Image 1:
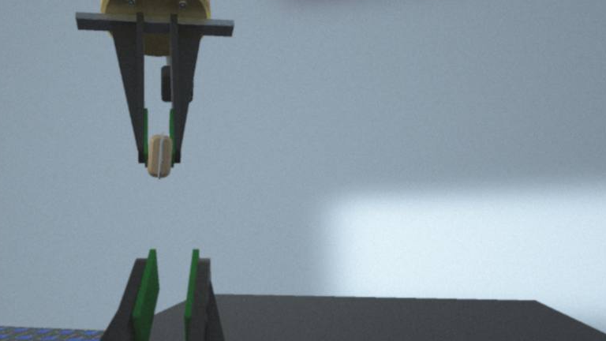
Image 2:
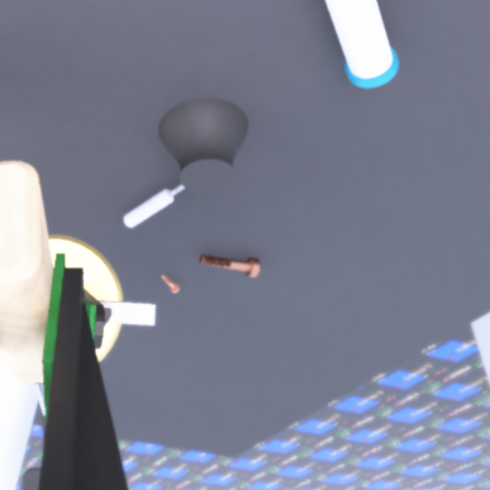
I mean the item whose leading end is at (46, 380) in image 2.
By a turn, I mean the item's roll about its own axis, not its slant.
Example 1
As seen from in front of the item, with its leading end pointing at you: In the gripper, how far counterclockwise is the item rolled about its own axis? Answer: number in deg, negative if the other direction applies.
-5
